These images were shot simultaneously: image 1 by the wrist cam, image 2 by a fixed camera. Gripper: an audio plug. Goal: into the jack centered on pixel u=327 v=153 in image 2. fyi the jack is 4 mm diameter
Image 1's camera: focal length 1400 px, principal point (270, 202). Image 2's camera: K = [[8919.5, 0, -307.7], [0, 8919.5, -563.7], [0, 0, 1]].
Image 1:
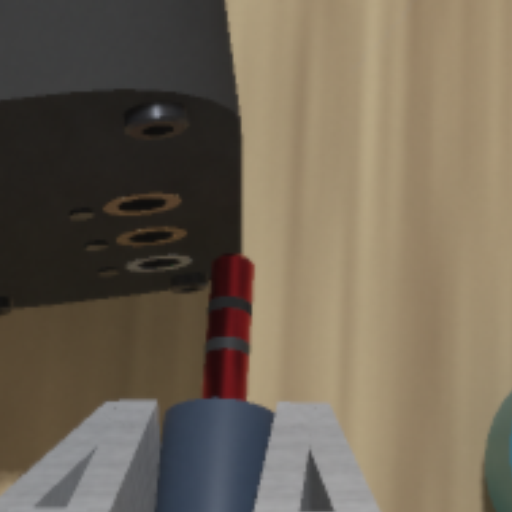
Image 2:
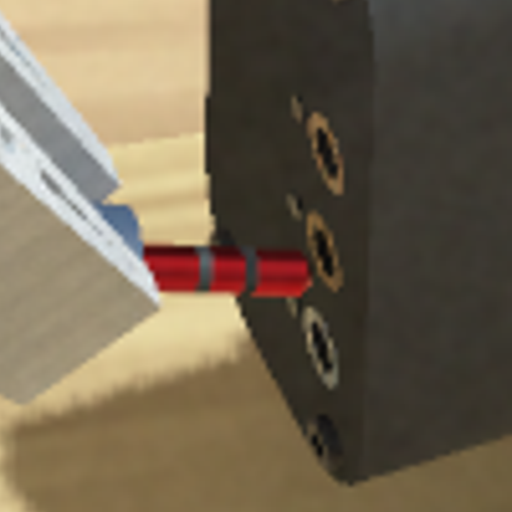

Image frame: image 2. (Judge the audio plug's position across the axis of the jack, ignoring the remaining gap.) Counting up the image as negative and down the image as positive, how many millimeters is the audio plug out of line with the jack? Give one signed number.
+8 mm

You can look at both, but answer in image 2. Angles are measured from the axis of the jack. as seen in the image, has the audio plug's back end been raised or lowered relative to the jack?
it's been raised.

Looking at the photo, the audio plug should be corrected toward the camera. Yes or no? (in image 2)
No

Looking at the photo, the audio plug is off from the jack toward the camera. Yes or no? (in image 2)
Yes

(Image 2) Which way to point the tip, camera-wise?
Toward the camera.

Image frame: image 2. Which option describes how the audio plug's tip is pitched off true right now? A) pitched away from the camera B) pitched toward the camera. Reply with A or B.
A

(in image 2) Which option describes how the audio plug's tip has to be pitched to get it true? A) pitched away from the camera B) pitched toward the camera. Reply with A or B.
B
